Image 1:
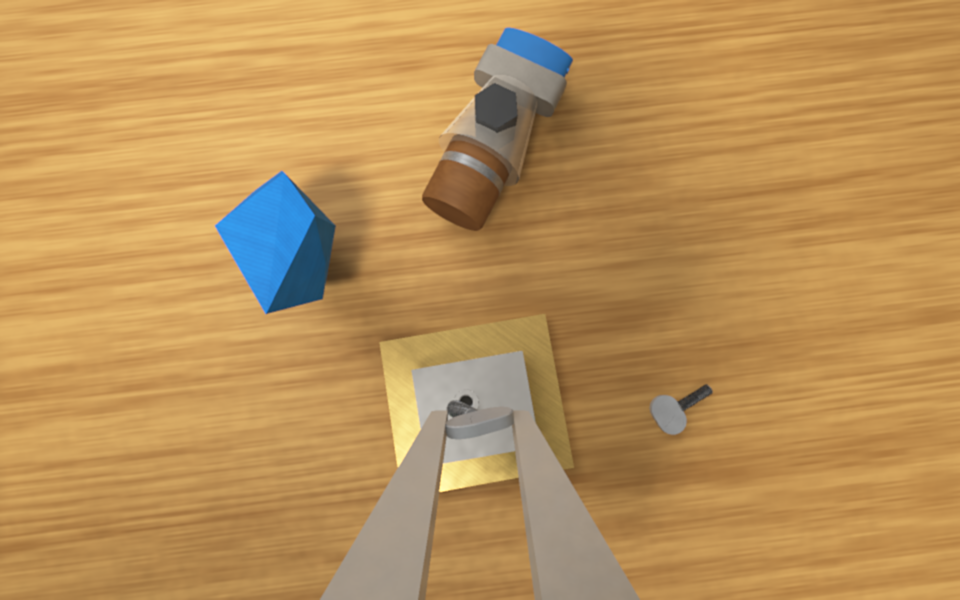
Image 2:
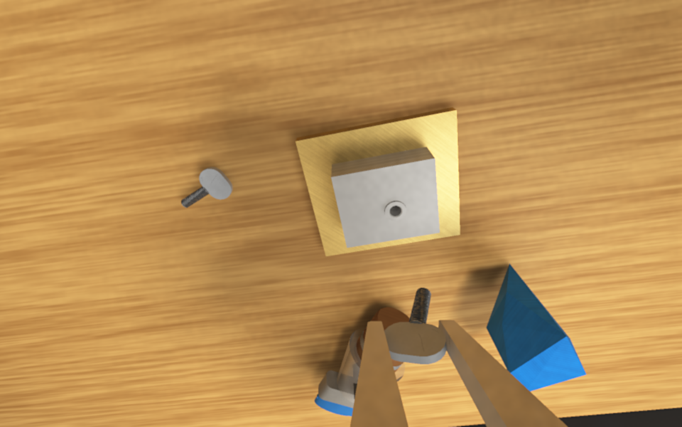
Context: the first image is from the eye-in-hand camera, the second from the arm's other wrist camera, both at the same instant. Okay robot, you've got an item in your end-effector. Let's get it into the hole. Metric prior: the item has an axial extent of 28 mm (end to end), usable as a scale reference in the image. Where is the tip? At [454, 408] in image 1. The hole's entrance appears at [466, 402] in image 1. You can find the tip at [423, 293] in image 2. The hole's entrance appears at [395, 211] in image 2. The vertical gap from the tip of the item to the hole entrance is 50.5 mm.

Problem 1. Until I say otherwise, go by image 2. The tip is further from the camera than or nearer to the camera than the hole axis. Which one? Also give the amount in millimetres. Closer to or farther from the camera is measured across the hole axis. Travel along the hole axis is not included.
3.7 mm further

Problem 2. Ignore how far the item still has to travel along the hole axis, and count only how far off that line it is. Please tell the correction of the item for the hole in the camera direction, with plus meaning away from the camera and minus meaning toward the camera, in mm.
-3.7 mm

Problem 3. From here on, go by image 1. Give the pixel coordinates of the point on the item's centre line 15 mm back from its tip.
[471, 417]

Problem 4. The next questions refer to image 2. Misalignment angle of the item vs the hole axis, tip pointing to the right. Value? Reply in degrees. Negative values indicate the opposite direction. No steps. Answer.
18

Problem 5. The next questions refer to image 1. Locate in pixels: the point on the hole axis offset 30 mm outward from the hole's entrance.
[463, 411]

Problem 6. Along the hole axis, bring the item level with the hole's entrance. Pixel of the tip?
[461, 394]

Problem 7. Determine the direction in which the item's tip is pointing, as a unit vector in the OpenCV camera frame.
[-0.34, 0.06, 0.94]

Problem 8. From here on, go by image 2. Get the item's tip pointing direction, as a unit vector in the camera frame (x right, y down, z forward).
[0.34, -0.42, 0.84]

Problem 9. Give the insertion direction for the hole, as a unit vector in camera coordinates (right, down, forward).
[0.00, -0.48, 0.88]

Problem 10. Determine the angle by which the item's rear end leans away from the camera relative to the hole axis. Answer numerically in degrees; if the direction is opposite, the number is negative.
-9

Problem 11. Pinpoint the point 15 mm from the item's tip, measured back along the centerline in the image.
[417, 325]

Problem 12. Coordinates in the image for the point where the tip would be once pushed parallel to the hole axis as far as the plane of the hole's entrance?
[399, 217]

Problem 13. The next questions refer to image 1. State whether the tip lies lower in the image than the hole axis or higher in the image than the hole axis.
higher

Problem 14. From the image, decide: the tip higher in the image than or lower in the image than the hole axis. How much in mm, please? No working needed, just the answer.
3.2 mm higher
